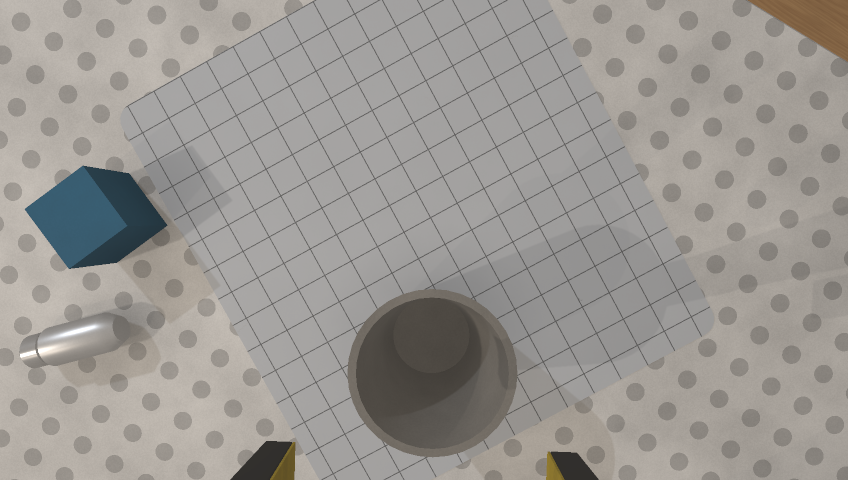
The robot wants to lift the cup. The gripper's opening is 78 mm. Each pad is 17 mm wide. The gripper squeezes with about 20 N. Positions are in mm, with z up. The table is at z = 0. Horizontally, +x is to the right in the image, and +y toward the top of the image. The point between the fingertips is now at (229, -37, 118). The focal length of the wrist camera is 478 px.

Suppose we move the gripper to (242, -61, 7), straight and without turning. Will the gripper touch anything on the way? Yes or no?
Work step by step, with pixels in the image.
Path of the gripper's tip: (420, 473) to (448, 411)
Height above the table: 118 mm to 7 mm
Nothing is in the way.
Answer: No

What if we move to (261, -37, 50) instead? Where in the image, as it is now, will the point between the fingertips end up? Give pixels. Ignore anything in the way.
(495, 394)

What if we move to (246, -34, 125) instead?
(478, 475)

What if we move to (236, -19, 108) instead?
(442, 404)

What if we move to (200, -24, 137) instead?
(314, 461)
